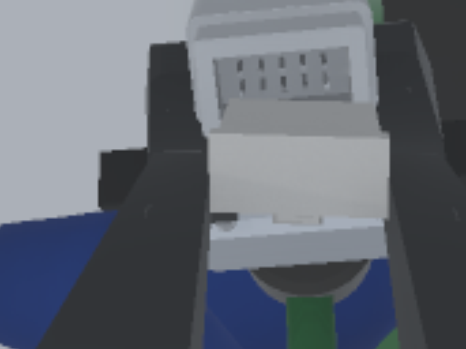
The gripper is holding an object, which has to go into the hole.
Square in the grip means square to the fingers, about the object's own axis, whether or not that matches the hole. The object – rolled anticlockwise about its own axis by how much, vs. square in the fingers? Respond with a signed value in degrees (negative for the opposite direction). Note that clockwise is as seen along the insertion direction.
0

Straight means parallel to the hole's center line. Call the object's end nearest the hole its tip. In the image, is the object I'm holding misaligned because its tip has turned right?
Yes

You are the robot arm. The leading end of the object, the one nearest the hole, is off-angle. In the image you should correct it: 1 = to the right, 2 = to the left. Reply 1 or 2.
2

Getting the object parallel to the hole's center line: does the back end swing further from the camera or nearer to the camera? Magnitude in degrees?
7° further

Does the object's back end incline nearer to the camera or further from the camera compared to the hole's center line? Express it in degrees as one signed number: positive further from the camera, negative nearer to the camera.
-7

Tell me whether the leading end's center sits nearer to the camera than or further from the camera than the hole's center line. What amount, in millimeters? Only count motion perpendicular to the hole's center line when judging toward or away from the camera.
2 mm further

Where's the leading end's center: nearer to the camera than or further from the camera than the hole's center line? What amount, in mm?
2 mm further

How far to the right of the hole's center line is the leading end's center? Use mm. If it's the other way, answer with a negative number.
2

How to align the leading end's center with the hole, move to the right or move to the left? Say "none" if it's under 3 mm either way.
none

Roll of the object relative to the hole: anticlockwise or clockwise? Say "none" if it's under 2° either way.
clockwise

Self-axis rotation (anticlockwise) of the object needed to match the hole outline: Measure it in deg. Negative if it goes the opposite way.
6
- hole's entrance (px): [283, 83]
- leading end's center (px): [301, 132]
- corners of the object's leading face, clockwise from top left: [229, 97], [374, 101], [372, 167], [229, 162]
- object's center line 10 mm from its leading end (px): [299, 159]
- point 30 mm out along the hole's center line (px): [288, 187]
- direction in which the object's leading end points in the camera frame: [0.08, -0.14, 0.99]
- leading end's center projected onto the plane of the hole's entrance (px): [297, 95]
